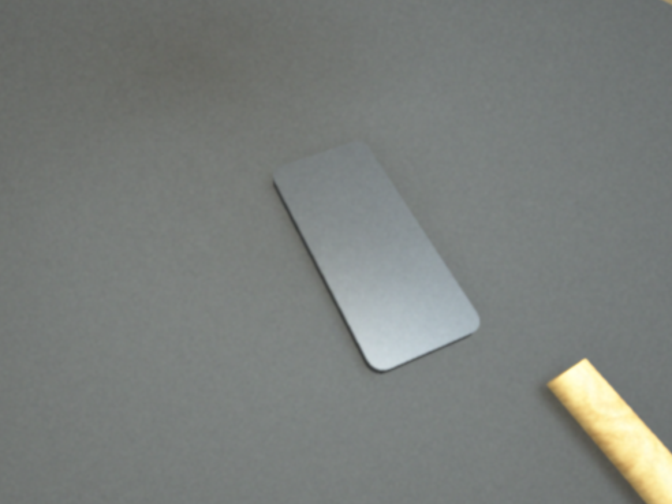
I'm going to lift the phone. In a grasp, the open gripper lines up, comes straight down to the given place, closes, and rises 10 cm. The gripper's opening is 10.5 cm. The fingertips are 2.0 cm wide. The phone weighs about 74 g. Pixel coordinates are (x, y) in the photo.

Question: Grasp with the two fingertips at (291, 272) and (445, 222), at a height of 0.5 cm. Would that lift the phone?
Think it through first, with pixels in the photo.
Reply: Way in: clear.
The fingers overlap it by 0.4 cm from their tips.
Width at the pads: 7.1 cm
Once gripped, the pads press on it head-on.
Weight: about 74 g
Center of mass: (367, 245), 0.2 cm horizontally from the middle of where it's gripped
The pads can hold that.
Answer: Yes
